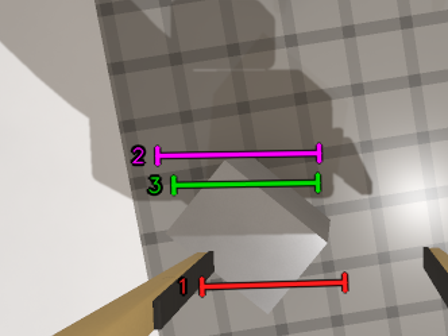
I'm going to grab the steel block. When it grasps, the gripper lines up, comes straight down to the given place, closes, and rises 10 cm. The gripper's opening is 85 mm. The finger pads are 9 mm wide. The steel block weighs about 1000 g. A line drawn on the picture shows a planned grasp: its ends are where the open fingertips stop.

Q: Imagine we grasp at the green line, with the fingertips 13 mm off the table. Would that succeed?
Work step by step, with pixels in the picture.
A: Open fingertips: [173, 185] and [317, 182]
Way in: clear.
The fingers overlap it by 28 mm from their tips.
They meet a corner or a slope.
That's too steep for friction to hold.
Answer: No
